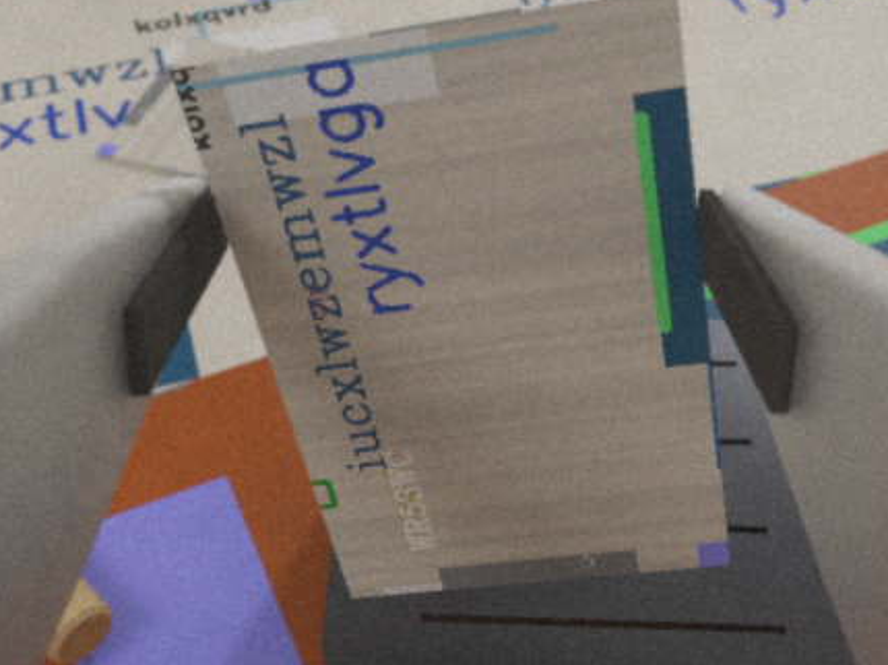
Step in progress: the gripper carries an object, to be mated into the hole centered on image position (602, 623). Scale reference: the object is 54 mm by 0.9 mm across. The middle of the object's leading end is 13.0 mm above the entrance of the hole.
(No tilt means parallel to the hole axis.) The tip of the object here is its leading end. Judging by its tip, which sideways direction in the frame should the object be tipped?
Left
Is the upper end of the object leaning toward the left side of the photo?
Yes
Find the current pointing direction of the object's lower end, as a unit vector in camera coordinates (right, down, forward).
[0.20, 0.81, 0.55]
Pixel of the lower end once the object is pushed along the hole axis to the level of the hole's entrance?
(530, 625)
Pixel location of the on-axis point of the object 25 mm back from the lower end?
(507, 452)
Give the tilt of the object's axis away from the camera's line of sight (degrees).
42°
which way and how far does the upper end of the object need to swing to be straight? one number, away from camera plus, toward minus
-8°
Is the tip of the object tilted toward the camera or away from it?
toward
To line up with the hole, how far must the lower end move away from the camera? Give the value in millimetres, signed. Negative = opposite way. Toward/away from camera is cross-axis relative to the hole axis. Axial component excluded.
2.7
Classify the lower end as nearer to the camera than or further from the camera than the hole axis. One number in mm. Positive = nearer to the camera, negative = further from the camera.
2.7
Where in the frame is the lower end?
(535, 580)
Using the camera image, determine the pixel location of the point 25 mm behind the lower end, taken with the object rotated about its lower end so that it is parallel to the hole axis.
(547, 478)
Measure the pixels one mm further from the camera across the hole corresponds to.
6.0
